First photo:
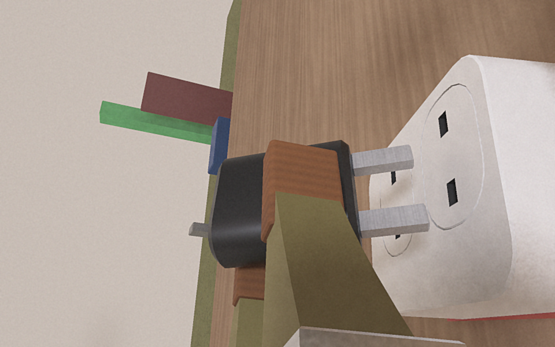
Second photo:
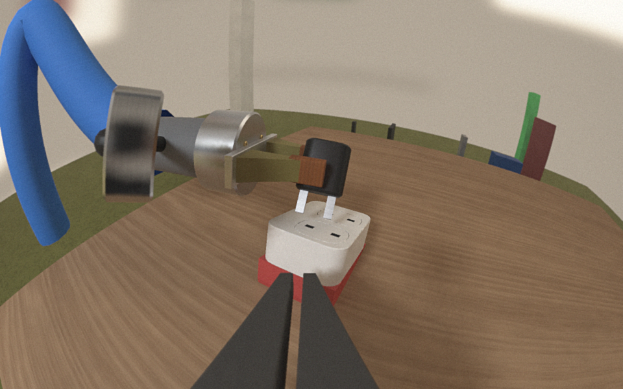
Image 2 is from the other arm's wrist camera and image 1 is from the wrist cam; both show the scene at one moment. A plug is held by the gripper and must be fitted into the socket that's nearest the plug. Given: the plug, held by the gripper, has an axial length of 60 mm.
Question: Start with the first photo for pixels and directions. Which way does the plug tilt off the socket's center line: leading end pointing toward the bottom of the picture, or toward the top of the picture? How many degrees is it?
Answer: 13 deg up

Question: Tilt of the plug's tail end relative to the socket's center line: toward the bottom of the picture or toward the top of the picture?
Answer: down

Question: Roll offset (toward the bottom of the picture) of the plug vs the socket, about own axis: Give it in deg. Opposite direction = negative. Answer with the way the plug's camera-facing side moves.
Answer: -18

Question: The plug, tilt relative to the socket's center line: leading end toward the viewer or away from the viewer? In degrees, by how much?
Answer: 17 deg toward

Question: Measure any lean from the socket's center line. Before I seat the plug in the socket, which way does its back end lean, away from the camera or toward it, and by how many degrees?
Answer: Away from the camera, by 17 degrees.
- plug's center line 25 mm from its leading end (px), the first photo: (331, 196)

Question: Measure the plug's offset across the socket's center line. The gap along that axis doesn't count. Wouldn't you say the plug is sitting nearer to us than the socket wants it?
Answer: Yes
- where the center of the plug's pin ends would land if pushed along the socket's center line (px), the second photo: (311, 227)
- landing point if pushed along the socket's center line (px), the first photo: (451, 187)
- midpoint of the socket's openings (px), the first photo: (447, 157)
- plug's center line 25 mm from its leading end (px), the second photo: (320, 184)
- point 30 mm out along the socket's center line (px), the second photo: (329, 193)

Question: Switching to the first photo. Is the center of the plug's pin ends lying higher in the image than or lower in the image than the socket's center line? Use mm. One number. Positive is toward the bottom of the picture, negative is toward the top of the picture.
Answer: 8.5
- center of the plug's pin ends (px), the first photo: (419, 184)
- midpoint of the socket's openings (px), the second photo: (322, 230)
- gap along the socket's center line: 9.5 mm
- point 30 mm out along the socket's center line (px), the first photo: (347, 148)
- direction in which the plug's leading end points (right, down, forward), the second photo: [-0.22, 0.97, -0.11]
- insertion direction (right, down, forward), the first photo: [0.99, 0.08, 0.07]
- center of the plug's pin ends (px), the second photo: (313, 216)

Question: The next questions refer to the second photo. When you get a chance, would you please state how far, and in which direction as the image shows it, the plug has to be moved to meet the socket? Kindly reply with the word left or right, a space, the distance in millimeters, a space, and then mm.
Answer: right 8.9 mm

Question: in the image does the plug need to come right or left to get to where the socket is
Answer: right
